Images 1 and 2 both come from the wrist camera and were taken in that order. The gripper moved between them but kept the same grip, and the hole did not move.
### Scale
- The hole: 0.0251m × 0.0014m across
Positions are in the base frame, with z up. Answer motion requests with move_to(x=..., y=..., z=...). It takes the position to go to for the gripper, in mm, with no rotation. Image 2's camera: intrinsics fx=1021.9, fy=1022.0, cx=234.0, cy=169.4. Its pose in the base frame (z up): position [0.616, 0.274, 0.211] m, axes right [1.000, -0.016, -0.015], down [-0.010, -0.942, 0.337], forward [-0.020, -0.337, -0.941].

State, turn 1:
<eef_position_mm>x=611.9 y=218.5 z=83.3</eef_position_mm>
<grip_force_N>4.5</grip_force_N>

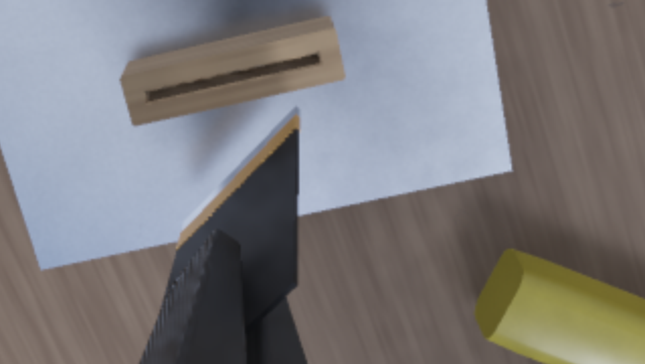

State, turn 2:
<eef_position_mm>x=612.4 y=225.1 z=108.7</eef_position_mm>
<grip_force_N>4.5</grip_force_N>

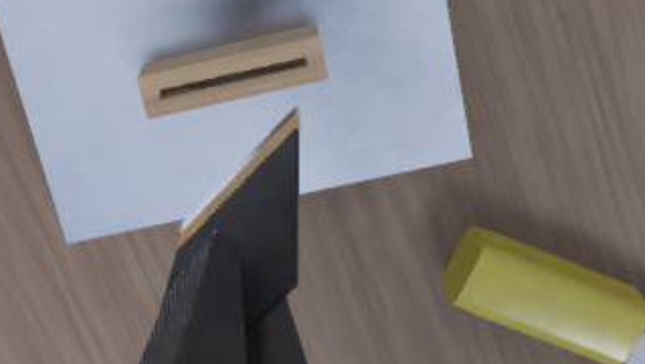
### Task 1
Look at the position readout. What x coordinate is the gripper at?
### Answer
612.4 mm

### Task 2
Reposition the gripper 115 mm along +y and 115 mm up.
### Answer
move_to(x=612.4, y=340.1, z=223.7)

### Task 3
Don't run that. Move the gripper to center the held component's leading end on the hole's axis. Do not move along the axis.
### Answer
move_to(x=610.9, y=231.6, z=108.7)

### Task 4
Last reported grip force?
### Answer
4.5 N
